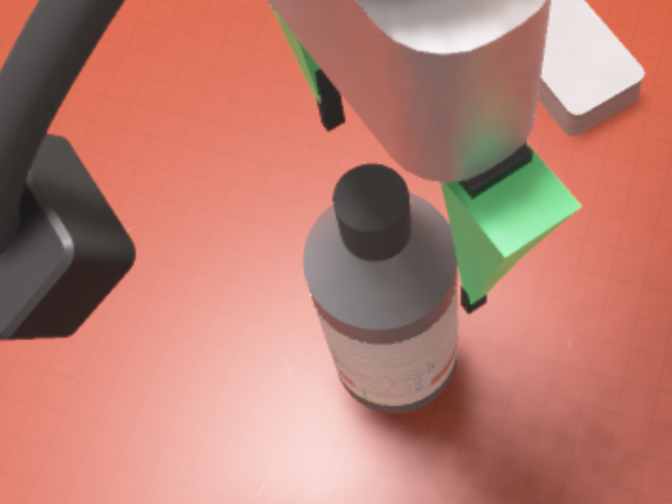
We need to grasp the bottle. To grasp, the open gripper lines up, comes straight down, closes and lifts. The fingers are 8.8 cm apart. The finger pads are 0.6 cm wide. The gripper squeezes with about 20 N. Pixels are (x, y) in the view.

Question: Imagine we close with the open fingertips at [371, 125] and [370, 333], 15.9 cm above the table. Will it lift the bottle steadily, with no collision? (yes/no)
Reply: yes
